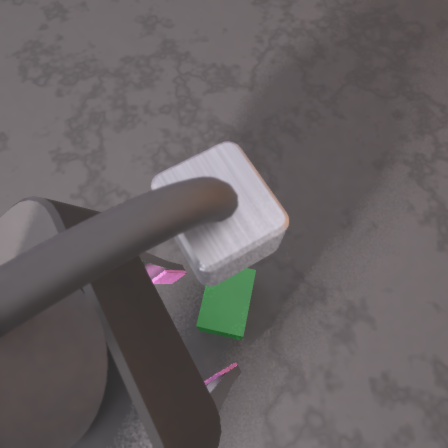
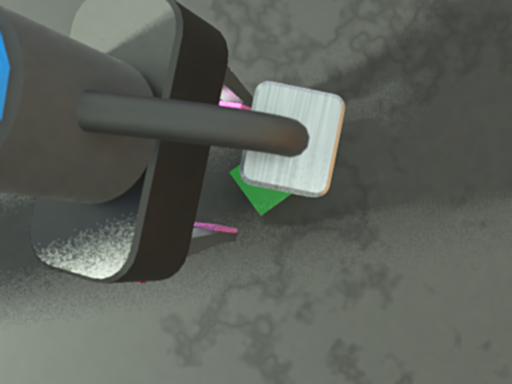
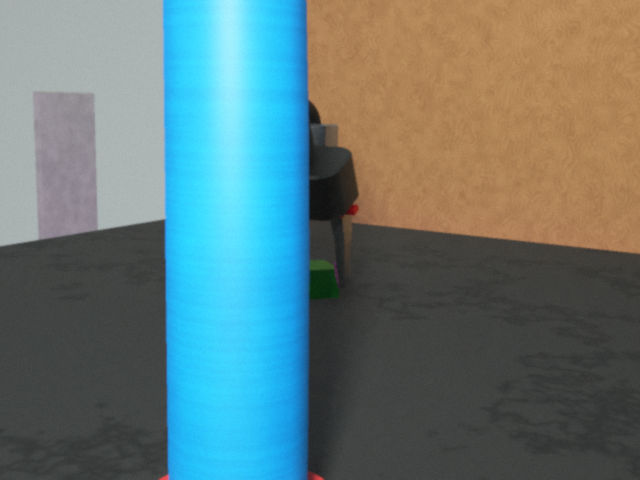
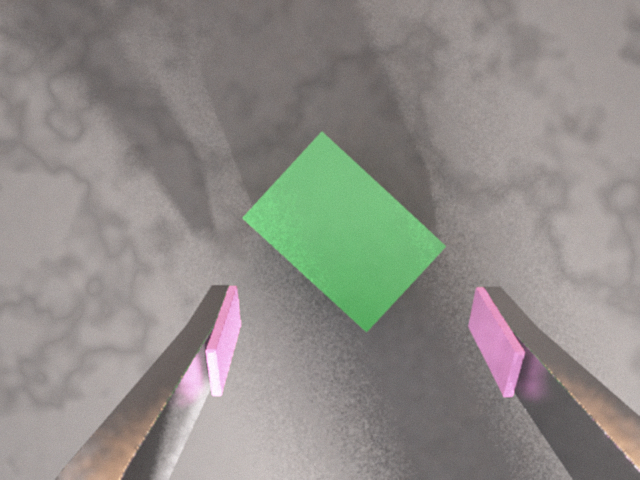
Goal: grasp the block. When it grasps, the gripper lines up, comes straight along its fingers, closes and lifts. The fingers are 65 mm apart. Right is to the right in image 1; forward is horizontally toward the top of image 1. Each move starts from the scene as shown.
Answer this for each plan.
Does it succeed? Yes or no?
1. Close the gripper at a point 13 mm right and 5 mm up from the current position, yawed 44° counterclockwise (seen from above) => Yes
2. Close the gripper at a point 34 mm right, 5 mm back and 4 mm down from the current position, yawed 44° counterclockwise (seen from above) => No
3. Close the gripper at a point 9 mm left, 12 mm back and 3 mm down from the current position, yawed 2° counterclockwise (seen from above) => No
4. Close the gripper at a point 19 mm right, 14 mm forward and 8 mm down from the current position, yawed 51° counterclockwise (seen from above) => Yes
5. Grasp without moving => No
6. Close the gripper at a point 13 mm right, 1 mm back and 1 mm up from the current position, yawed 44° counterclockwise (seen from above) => Yes
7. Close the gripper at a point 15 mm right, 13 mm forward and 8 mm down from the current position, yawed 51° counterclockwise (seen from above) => Yes
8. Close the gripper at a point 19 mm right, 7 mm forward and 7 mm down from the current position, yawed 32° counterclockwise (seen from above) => Yes
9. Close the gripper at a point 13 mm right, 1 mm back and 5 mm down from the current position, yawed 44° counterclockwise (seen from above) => Yes
